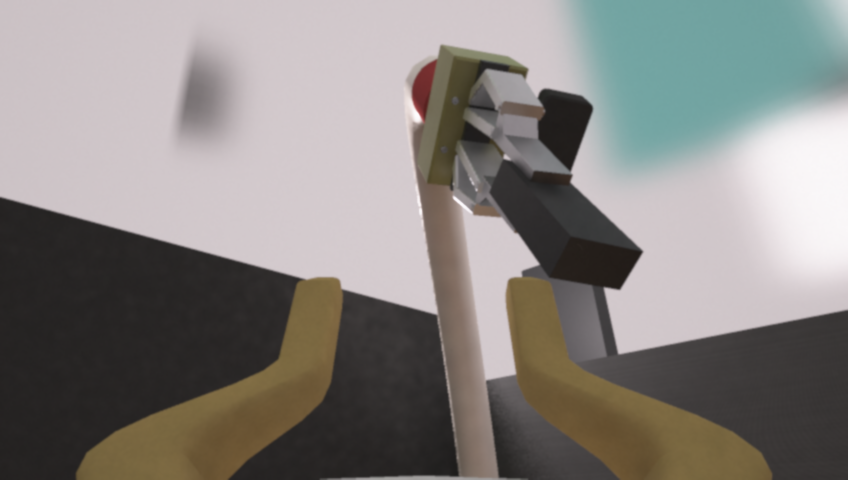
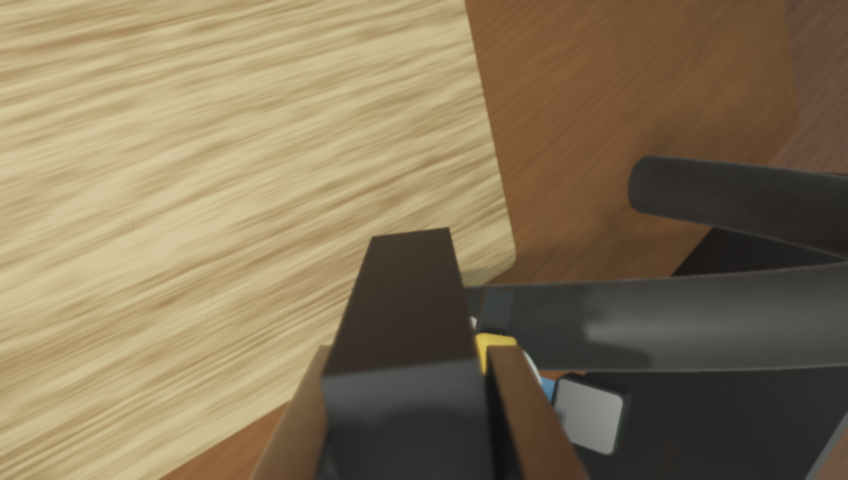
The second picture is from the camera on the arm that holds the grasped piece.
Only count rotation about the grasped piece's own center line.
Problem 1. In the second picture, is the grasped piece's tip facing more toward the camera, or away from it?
away
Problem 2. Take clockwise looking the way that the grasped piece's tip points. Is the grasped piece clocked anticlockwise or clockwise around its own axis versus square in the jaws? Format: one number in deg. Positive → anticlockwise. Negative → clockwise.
+7
